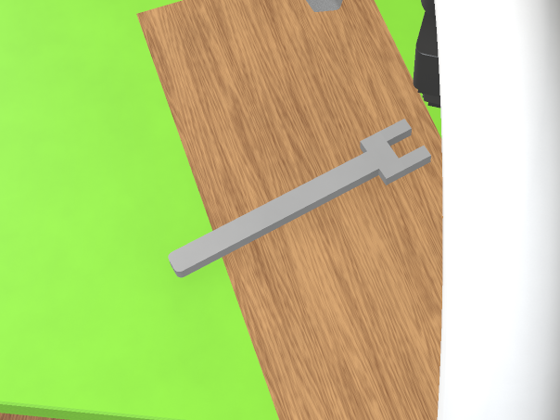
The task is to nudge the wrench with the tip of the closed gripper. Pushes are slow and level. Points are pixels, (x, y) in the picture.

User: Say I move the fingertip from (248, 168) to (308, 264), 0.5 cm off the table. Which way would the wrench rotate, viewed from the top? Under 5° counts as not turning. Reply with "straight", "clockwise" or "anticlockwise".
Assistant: anticlockwise

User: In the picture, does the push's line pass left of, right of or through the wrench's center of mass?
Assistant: Left of it

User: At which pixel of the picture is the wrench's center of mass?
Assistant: (310, 195)

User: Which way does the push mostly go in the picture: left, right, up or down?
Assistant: down
